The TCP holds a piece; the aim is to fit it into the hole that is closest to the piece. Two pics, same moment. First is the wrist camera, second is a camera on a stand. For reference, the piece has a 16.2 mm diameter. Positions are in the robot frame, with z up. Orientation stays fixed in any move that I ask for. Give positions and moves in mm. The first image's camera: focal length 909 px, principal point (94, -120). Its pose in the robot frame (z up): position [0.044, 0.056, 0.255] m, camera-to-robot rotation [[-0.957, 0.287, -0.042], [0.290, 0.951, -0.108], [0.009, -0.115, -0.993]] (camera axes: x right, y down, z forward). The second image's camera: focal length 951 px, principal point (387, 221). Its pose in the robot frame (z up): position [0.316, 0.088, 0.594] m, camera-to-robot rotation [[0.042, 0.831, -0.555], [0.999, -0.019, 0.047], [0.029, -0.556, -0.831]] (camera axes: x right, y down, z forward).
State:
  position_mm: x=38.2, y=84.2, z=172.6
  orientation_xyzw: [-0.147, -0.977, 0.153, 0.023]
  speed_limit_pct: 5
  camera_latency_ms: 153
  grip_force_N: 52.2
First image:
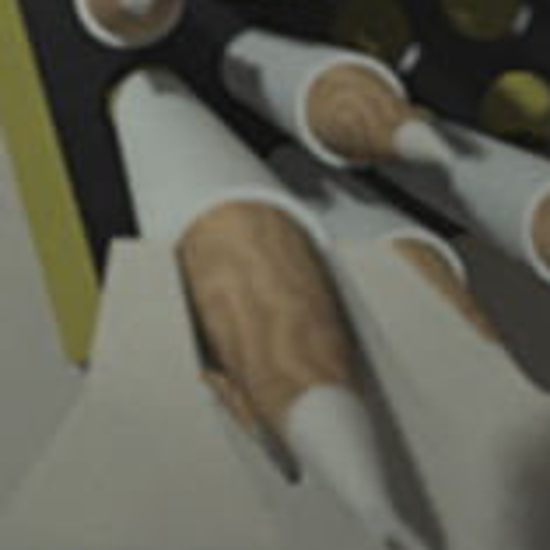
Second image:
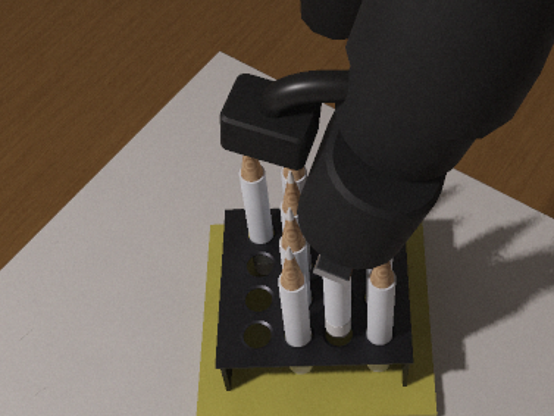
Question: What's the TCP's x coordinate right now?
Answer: 38.2 mm
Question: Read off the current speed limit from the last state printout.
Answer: 5%
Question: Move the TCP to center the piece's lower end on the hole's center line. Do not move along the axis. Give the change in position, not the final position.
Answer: x=0.0, y=0.2, z=0.0
